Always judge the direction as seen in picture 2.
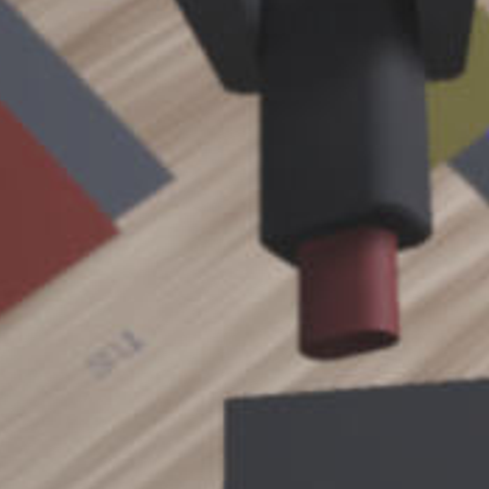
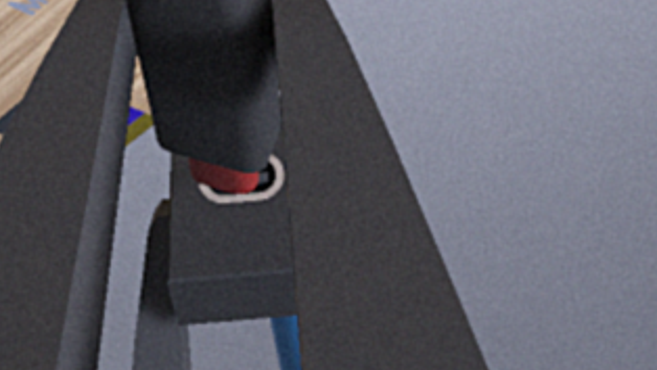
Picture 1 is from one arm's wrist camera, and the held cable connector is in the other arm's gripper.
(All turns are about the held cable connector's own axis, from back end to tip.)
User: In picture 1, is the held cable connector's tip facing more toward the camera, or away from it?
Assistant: toward
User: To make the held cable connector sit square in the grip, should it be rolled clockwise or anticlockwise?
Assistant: anticlockwise
